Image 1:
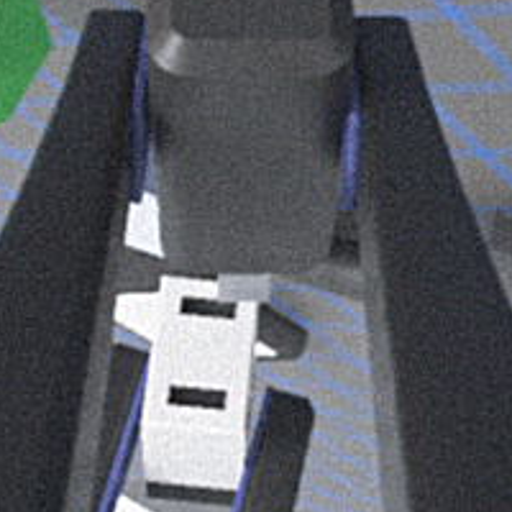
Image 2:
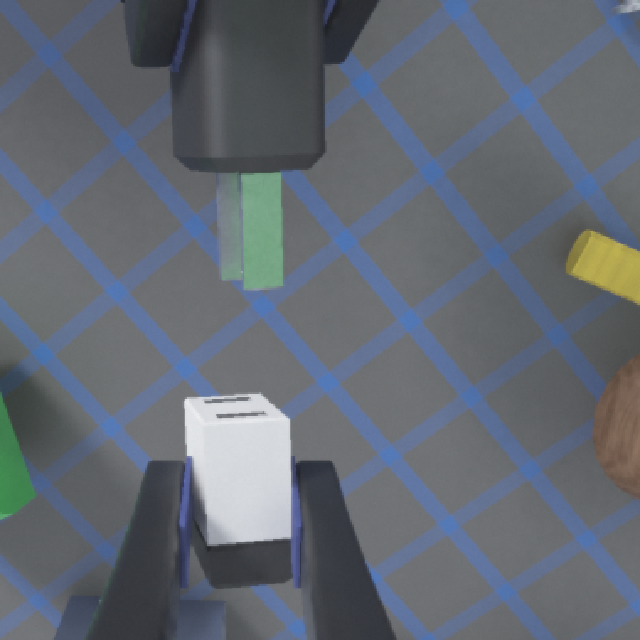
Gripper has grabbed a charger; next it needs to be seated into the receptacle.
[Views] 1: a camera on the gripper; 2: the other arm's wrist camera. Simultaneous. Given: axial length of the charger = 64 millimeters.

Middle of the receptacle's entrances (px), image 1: [202, 351]
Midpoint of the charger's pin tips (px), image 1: [242, 249]
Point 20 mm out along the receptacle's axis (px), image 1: [203, 279]
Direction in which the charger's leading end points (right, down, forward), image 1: [-0.02, 0.59, 0.81]
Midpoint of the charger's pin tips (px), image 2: [250, 284]
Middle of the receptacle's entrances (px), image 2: [234, 407]
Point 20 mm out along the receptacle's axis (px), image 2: [229, 280]
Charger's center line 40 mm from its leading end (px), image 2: [242, 20]
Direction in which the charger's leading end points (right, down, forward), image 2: [0.03, 0.97, 0.25]
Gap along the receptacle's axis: 18.8 mm
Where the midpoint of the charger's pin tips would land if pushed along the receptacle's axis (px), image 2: [254, 399]
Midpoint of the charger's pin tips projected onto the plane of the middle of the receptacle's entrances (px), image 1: [239, 318]
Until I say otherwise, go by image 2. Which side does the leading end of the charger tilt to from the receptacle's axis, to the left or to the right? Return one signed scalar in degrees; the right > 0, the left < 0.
0
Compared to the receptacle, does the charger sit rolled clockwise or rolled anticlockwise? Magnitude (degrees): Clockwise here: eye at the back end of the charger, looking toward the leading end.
Anticlockwise, 6 degrees
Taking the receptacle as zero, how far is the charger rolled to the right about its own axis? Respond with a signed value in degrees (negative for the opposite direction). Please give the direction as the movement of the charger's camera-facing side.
6
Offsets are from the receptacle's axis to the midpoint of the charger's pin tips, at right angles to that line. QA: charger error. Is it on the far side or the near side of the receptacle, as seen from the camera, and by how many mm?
Far side, 5.9 mm
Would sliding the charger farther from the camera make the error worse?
Yes
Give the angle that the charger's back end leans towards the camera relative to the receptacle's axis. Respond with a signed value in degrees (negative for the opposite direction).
3
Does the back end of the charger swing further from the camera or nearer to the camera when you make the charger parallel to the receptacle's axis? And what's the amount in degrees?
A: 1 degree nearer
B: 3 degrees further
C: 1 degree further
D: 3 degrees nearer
B
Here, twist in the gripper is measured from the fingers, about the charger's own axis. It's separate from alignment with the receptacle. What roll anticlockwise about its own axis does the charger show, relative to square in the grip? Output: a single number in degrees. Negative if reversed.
2
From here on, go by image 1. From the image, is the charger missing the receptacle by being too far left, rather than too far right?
No
